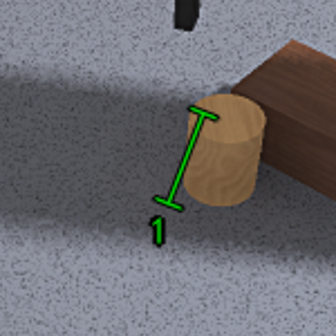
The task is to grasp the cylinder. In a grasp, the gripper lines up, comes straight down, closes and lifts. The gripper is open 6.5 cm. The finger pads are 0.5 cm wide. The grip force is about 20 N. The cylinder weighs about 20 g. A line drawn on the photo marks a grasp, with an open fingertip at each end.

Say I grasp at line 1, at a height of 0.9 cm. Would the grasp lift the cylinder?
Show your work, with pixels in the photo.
Open fingertips: [168, 203] and [203, 113]
Way in: clear.
The fingers overlap it by 3.0 cm from their tips.
They only catch its edge, so the first finger pushes it aside.
Answer: No
